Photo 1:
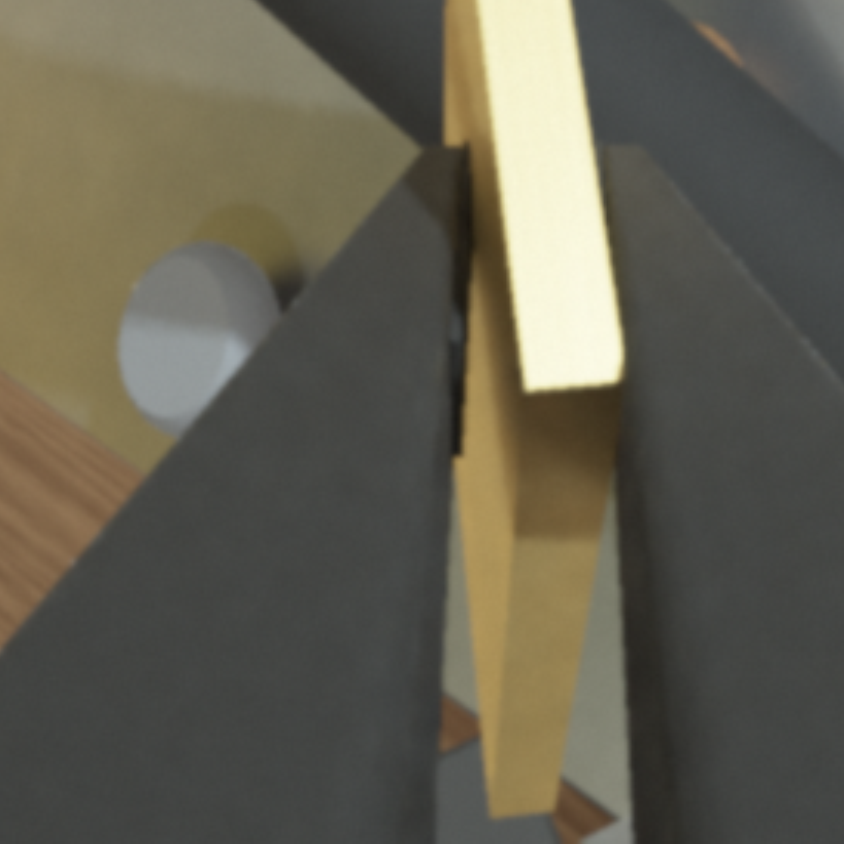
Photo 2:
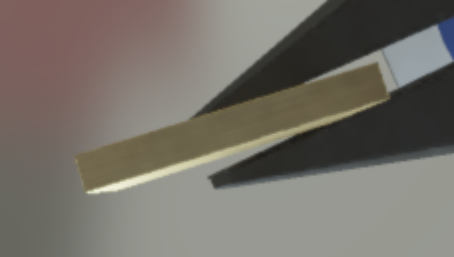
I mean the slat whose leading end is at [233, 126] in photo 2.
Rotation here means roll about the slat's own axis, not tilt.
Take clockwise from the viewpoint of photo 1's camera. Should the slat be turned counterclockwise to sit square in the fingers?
No
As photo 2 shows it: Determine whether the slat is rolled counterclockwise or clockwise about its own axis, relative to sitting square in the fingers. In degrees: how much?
Clockwise, 7°
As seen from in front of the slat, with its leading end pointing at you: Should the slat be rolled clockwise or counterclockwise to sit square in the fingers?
Counterclockwise
